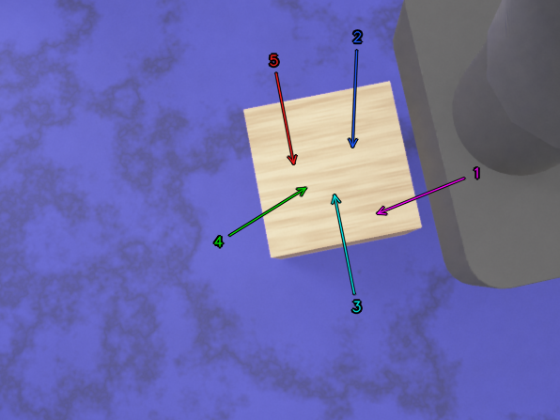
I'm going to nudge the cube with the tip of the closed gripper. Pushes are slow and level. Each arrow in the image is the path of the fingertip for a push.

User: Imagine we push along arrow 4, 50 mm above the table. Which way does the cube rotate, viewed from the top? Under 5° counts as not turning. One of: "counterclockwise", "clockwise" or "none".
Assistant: none
